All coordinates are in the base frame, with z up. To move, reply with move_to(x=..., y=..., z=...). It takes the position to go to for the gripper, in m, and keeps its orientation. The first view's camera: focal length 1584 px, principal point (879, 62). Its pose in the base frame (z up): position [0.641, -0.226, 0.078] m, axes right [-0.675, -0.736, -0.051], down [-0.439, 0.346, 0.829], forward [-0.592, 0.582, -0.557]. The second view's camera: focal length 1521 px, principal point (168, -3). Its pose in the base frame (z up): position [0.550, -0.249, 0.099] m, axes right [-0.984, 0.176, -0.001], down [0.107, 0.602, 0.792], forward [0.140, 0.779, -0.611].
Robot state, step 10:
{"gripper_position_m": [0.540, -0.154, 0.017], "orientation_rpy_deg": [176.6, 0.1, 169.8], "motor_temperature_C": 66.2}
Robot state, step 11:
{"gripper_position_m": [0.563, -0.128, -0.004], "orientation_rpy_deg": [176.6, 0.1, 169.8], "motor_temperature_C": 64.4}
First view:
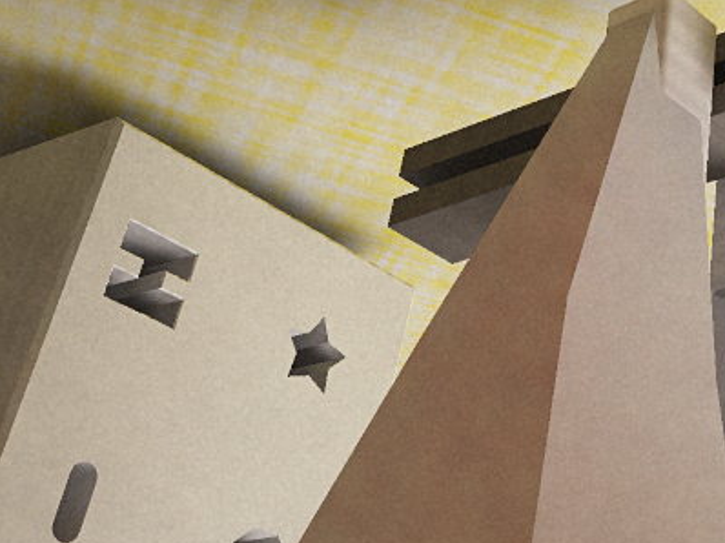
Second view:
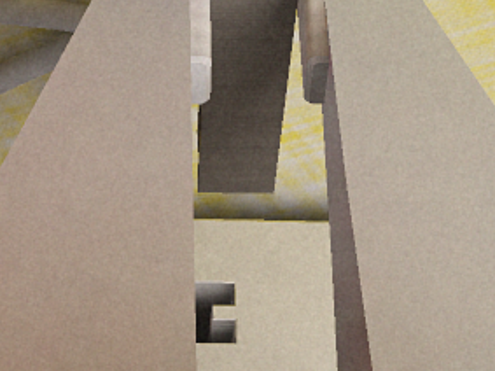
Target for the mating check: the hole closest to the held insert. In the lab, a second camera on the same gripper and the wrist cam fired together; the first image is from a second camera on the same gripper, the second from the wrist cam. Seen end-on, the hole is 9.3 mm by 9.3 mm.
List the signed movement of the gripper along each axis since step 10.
[0.023, 0.026, -0.021]
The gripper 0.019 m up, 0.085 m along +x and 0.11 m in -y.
move_to(x=0.648, y=-0.238, z=0.015)
